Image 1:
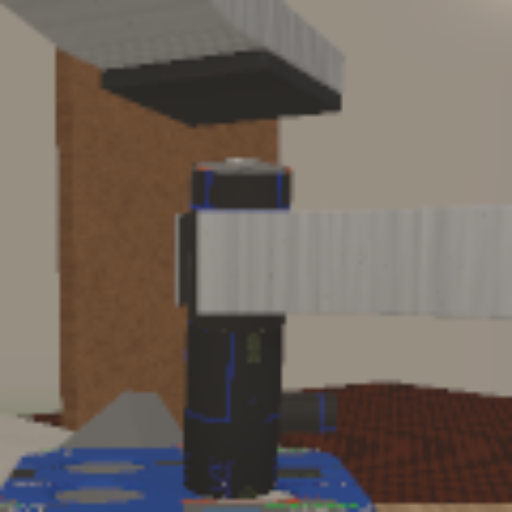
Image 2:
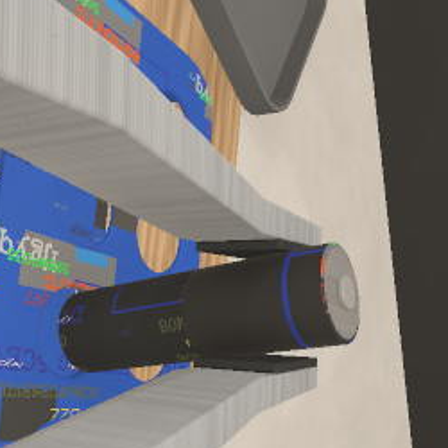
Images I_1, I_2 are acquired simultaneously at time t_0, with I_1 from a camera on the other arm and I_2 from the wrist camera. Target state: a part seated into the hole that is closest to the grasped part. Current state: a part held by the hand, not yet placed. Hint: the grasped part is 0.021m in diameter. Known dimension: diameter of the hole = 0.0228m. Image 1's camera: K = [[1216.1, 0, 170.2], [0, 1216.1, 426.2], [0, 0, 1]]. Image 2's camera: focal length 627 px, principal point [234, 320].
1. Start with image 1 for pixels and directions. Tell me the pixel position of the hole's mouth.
[245, 490]

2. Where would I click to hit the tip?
[229, 484]

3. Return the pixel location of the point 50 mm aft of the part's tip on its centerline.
[238, 262]

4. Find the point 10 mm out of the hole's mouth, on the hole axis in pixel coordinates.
[245, 446]

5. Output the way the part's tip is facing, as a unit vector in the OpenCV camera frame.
[-0.02, 0.95, 0.30]

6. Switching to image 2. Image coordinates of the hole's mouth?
[72, 332]

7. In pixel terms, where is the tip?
[87, 332]

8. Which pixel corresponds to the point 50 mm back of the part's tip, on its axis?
[256, 306]

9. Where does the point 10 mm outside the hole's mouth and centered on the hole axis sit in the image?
[102, 334]

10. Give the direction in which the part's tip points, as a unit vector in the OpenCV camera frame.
[-0.86, 0.12, 0.50]

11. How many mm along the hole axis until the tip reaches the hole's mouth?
1.6 mm

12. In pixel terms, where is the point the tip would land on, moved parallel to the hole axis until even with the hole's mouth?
[82, 331]

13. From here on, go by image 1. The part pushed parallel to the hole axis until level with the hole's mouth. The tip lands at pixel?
[229, 491]

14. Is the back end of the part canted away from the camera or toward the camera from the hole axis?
Toward

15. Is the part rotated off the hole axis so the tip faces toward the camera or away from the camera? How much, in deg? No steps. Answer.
Away, 9°

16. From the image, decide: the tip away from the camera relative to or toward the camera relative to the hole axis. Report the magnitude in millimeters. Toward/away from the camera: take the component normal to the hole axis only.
Toward, 0.7 mm

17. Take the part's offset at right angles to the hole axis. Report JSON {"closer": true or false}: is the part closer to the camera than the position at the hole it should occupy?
{"closer": true}

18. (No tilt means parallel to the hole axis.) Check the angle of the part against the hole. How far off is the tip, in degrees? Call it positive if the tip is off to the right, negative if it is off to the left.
-2°

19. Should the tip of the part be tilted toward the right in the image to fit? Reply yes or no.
yes

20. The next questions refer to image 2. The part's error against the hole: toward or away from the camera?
Away

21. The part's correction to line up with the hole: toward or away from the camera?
Toward
